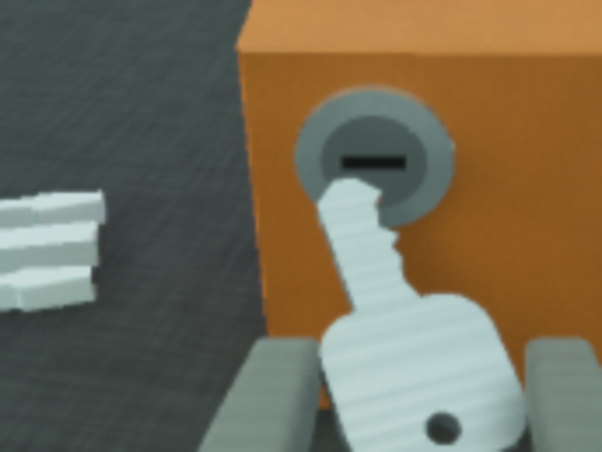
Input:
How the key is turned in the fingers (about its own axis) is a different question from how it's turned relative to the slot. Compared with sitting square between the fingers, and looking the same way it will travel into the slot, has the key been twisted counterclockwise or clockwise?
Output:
clockwise

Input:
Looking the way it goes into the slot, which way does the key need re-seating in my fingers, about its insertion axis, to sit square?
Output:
Counterclockwise

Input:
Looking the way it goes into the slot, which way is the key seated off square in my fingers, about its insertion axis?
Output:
Clockwise

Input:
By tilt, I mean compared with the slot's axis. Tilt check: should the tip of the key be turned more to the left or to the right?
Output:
right

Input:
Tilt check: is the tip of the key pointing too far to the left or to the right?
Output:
left

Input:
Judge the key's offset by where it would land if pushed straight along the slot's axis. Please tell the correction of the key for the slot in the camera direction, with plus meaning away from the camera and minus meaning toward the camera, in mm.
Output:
+3.4 mm

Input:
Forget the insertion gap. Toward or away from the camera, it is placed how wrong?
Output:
Too much toward the camera

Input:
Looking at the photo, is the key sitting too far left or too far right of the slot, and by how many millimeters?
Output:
Too far left, 3.7 mm

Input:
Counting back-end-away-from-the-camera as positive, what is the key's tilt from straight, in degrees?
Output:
19 degrees

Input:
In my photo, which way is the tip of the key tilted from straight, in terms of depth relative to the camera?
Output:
Toward the camera

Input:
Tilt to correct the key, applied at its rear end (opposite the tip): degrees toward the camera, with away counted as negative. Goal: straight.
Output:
19°
